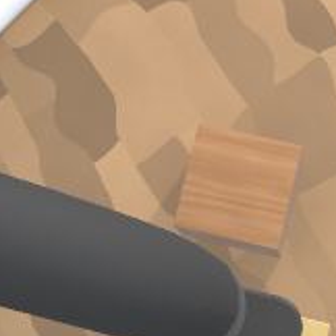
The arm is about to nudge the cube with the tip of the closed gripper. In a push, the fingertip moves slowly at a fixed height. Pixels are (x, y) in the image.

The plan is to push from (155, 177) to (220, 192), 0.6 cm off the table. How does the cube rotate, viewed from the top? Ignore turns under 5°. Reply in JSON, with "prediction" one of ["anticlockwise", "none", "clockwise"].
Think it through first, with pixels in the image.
In the image, it goes mostly right.
The center of mass is at (240, 192). Projected to the push's height, it's at (242, 197).
The push's line passes through the center of mass.
Pushing right, through the center of mass, slides it with almost no turn.
Answer: {"prediction": "none"}
